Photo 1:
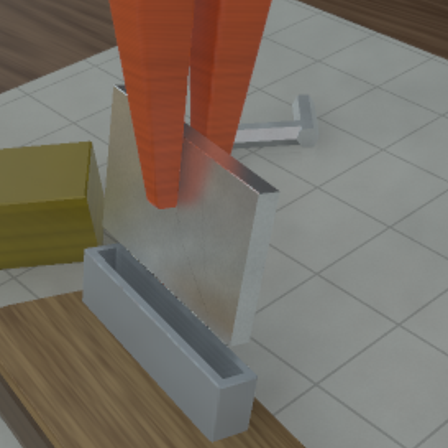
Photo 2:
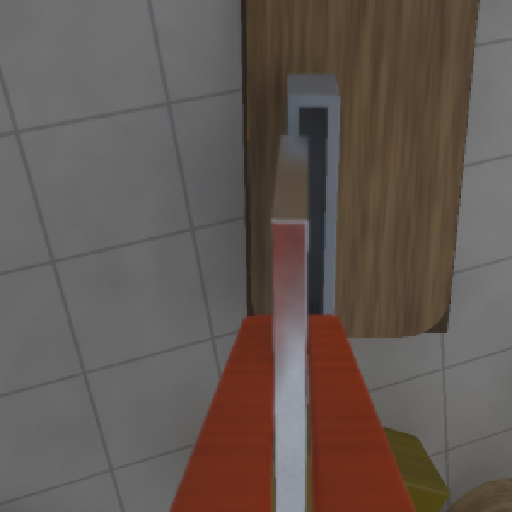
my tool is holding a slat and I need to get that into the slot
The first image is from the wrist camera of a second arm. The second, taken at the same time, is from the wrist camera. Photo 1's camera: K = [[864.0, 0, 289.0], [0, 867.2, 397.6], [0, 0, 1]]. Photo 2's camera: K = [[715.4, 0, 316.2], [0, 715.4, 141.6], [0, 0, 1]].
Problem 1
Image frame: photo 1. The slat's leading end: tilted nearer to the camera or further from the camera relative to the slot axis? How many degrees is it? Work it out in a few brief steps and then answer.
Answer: Leading end at x=170, y=280
30 mm back along its center line: x=184, y=172
If it were straight, that would be at x=182, y=172
The difference has a component of 0.7 px further from the camera
At about 1.71 px/mm, that's 0.7 / 1.71 = 0.4 mm
Its back end leans asin(0.4 / 30) = 1° that way, so its leading end points nearer to the camera
Answer: 1° nearer
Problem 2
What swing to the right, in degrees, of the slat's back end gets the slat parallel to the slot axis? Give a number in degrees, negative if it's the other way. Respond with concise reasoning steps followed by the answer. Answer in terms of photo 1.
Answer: Leading end at x=170, y=280
30 mm back along its center line: x=184, y=172
If it were straight, that would be at x=182, y=172
The difference has a component of 2.7 px to the right
At about 4.2 px/mm, that's 2.7 / 4.2 = 0.6 mm
Its back end leans asin(0.6 / 30) = 1° that way, so its leading end points to the left
Answer: -1
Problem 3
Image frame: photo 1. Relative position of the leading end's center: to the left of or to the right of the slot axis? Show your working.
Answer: Leading end at x=170, y=280, slot at x=164, y=307
Gap along the axis ≈ 4.9 mm
Pushed straight in, it lands at x=168, y=296
Its miss has a component of 2.6 px to the right
Scale that way ≈ 3.86 px/mm
Offset = 2.6 / 3.86 = 0.7 mm
Answer: Right
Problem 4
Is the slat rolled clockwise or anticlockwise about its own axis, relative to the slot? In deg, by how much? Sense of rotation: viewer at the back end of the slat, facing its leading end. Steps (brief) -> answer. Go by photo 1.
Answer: Across its leading end, its midline runs from x=161, y=282 to x=179, y=278
Matched to the slot, that would run from x=161, y=282 to x=179, y=278
So it's rolled about 0°
Answer: 0°
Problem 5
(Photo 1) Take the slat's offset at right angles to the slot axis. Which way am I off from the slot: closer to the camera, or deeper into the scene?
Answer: Deeper into the scene.
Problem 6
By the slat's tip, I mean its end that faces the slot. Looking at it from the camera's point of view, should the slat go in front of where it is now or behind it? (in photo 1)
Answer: front
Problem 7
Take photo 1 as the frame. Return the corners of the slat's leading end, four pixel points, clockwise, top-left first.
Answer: x=102, y=226, x=120, y=223, x=249, y=342, x=229, y=347
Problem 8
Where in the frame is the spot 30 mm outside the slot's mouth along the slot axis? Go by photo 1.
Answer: x=176, y=201
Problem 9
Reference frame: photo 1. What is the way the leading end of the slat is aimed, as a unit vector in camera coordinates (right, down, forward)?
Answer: [-0.20, 0.79, 0.58]
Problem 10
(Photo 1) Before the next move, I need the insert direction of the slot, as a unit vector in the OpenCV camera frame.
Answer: [-0.18, 0.78, 0.60]
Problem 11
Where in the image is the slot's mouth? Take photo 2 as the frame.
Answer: x=311, y=239
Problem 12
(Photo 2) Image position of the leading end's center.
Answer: x=294, y=267
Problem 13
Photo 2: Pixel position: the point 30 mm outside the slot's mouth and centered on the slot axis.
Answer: x=315, y=315
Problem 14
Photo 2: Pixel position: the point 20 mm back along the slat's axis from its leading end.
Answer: x=292, y=319
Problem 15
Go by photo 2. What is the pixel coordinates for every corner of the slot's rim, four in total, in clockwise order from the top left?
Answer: x=298, y=106, x=327, y=106, x=322, y=354, x=296, y=355
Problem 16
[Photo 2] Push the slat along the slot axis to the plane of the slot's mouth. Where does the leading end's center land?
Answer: x=294, y=256
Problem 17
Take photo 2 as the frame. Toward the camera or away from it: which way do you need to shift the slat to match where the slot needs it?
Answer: Toward
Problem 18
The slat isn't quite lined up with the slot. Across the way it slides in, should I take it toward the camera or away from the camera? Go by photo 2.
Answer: toward
